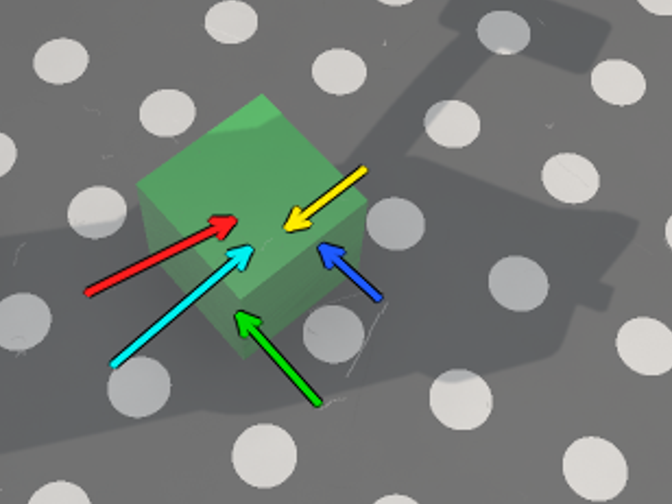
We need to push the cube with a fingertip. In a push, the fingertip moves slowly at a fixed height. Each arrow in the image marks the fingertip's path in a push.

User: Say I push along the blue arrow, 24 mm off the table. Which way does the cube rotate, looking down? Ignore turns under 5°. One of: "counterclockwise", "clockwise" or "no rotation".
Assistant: counterclockwise
